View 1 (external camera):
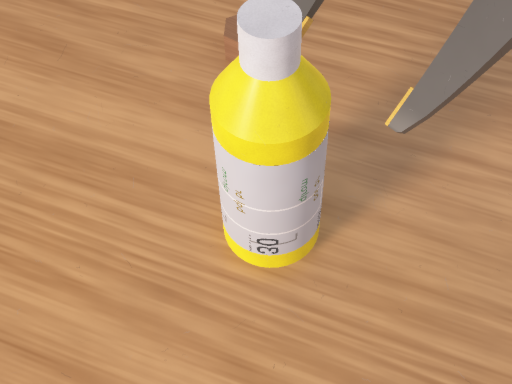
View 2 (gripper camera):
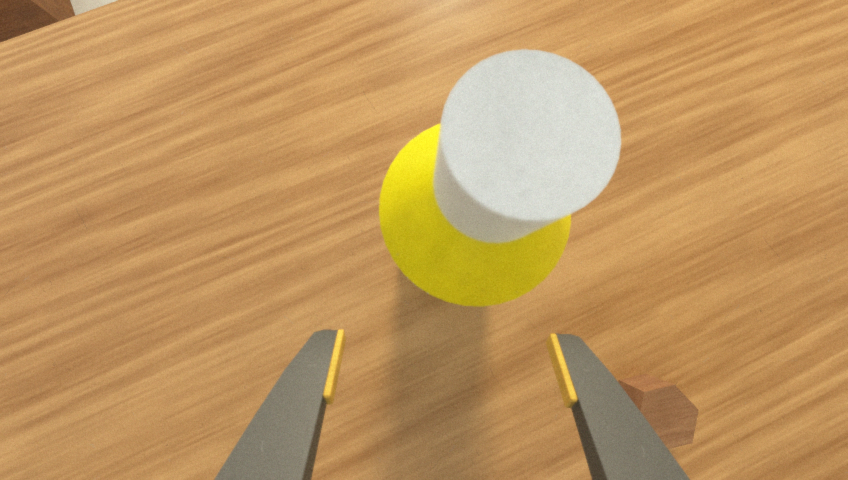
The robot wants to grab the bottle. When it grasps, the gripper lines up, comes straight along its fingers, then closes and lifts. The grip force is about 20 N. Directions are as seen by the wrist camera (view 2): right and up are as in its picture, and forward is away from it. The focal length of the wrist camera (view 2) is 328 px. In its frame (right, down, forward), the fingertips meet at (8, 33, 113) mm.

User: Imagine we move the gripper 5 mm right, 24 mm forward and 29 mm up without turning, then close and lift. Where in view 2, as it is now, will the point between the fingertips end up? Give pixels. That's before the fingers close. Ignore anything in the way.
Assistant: (454, 249)

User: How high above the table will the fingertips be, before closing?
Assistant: 79 mm

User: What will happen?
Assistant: It's held firmly, and lifts cleanly.

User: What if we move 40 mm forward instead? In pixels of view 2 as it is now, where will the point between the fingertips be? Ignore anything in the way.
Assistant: (440, 310)

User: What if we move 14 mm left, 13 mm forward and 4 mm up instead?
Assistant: (407, 315)
